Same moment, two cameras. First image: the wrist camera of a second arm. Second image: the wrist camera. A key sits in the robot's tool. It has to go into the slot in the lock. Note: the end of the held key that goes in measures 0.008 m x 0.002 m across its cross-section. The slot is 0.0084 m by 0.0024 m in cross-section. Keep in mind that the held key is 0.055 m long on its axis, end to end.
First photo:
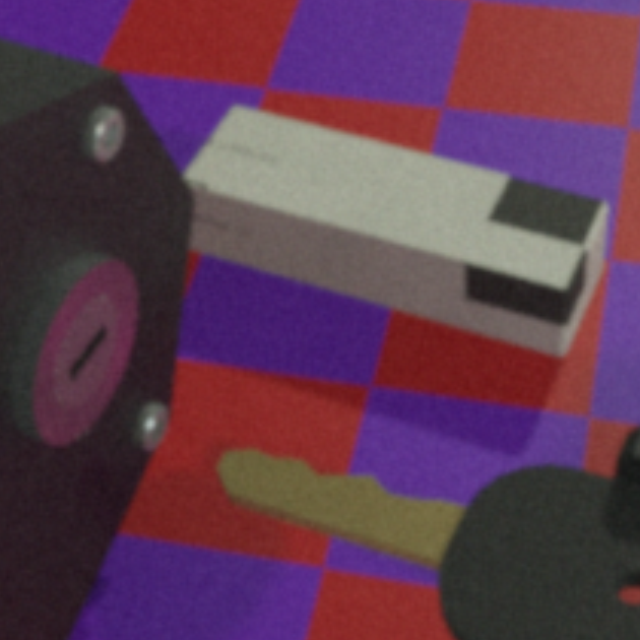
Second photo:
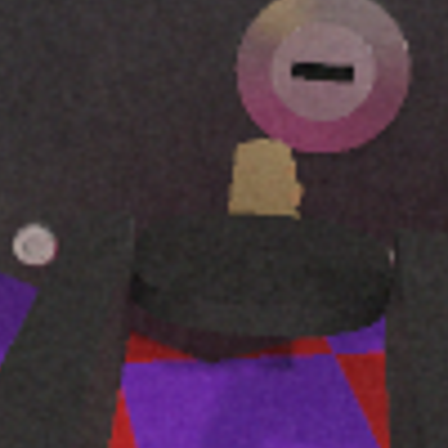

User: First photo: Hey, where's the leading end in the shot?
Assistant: (223,464)
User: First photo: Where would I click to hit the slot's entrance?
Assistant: (87,352)
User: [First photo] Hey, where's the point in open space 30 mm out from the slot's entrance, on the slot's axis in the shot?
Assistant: (306,430)
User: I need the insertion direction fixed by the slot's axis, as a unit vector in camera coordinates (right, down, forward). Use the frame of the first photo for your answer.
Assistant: [-0.90, -0.24, 0.37]
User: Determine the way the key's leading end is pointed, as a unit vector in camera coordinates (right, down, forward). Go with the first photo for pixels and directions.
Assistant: [-0.89, -0.18, 0.42]
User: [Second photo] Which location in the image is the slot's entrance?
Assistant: (322,72)
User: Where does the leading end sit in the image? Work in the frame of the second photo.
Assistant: (269,147)
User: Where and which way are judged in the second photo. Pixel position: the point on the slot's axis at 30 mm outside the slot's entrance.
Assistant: (324,154)
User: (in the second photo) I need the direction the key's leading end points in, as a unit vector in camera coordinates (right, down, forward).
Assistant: [0.02, -0.39, 0.92]
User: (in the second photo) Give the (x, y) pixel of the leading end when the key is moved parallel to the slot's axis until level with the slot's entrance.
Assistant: (273,87)
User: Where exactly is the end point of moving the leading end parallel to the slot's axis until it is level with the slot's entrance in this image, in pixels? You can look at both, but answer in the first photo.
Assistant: (62,405)
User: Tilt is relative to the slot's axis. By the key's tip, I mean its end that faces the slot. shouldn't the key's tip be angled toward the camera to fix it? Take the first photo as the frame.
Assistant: yes
